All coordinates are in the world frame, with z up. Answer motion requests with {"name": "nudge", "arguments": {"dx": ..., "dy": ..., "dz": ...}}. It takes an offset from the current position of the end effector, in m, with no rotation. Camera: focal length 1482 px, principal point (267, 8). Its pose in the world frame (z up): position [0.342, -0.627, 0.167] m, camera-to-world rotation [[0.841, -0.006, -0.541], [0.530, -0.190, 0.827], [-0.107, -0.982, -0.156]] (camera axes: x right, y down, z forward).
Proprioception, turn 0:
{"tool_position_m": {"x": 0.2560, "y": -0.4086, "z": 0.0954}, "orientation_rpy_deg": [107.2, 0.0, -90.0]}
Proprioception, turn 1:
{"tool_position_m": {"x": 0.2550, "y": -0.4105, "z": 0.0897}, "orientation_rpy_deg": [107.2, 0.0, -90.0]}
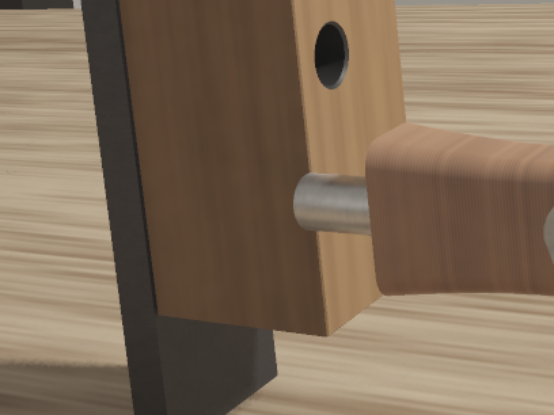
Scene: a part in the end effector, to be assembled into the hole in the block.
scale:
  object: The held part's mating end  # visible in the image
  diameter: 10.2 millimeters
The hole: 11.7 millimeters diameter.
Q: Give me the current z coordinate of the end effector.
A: 0.0897
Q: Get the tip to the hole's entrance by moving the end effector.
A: {"name": "nudge", "arguments": {"dx": -0.0020, "dy": 0.0169, "dz": 0.0230}}
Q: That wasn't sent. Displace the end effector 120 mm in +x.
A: {"name": "nudge", "arguments": {"dx": 0.1200, "dy": 0.0000, "dz": 0.0000}}
